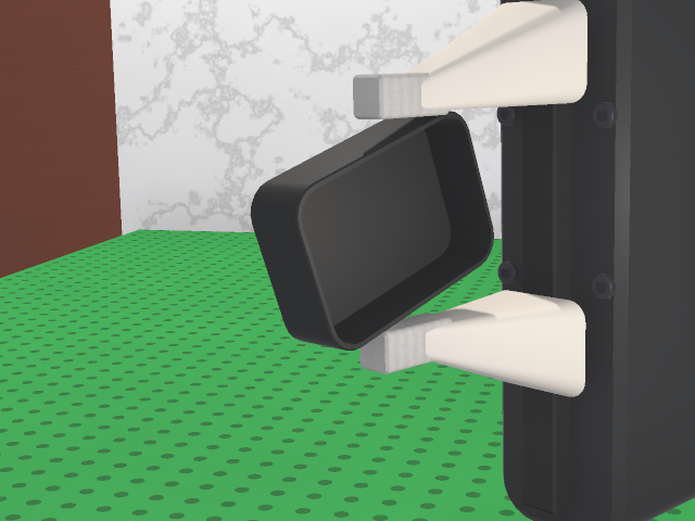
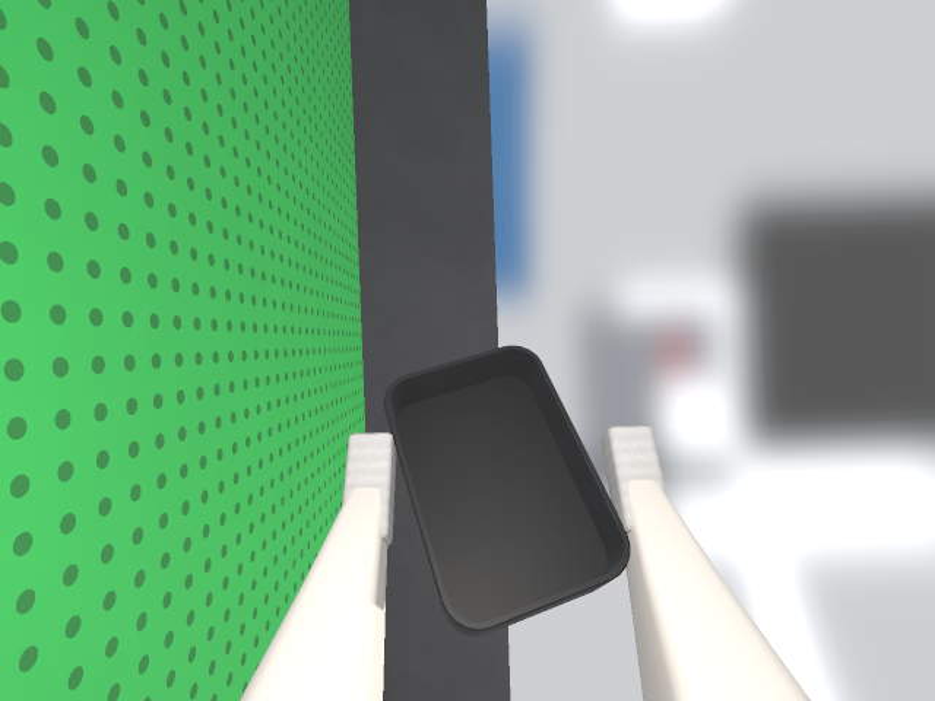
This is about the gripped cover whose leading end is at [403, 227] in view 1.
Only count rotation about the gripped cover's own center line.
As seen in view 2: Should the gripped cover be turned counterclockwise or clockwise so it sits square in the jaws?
Clockwise

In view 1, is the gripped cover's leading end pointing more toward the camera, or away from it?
Toward

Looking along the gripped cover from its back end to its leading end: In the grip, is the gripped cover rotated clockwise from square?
Yes

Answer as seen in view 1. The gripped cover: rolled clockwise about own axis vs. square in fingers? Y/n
No
